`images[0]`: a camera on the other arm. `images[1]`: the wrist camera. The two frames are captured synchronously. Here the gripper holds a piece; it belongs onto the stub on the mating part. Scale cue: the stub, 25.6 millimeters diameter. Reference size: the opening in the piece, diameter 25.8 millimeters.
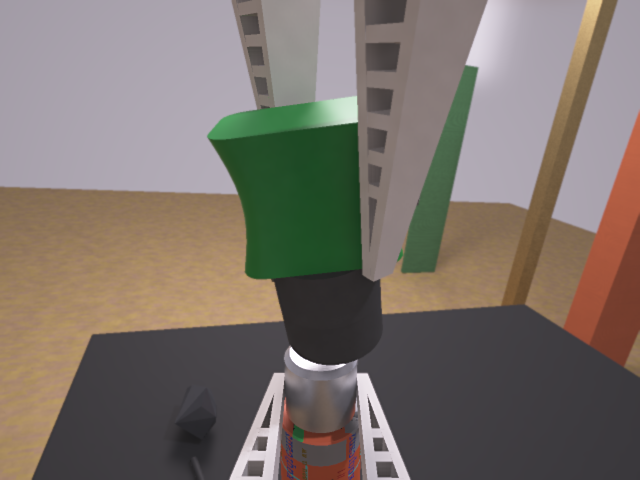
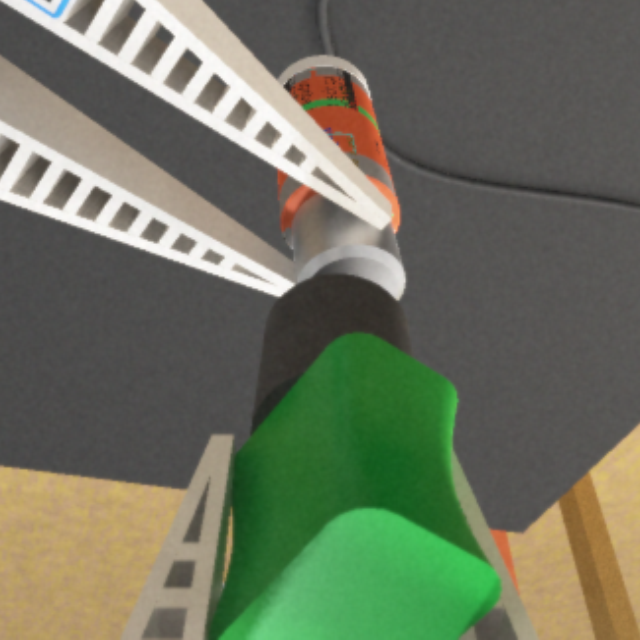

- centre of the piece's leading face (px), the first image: x=334, y=328
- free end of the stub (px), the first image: x=320, y=351
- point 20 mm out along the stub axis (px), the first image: x=320, y=299
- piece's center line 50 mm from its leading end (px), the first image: x=314, y=190
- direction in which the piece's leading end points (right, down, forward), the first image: [0.13, 0.85, 0.51]
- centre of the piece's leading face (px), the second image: x=336, y=335
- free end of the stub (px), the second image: x=351, y=292
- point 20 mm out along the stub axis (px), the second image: x=362, y=359
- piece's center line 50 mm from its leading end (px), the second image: x=339, y=517
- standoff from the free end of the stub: 10.7 mm
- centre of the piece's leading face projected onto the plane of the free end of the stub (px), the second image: x=332, y=300
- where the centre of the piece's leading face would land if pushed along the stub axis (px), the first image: x=334, y=355
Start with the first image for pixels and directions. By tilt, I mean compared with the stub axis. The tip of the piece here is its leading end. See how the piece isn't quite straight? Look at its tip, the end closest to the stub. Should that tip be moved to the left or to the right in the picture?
Left
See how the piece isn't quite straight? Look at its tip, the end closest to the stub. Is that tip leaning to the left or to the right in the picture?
Right
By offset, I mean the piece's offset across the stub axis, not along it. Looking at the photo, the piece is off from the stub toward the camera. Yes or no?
Yes
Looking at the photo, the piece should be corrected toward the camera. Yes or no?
No
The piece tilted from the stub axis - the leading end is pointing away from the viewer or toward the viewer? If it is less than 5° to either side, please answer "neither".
away
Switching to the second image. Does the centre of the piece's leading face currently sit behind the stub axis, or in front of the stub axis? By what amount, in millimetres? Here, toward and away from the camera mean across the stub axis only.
behind, 1.9 mm
